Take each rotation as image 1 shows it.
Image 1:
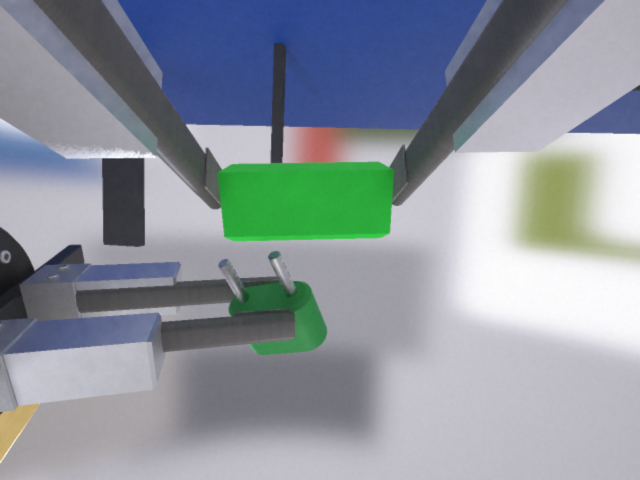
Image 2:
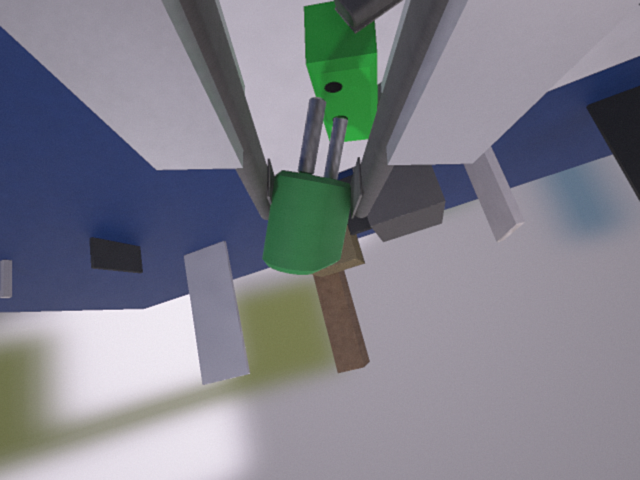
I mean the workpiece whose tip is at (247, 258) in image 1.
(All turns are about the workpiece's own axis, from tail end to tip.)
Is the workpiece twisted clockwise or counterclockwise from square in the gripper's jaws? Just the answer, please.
Clockwise
